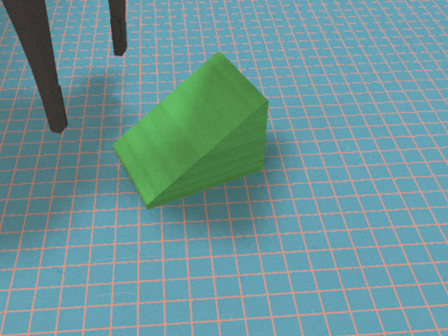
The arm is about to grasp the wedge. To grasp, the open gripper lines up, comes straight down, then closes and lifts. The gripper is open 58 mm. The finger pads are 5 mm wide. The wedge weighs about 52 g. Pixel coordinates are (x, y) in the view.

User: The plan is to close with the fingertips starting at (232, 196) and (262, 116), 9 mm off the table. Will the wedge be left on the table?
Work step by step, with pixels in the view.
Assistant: Way in: clear.
The fingers overlap it by 31 mm from their tips.
They only catch its edge, so the first finger pushes it aside.
Answer: Yes
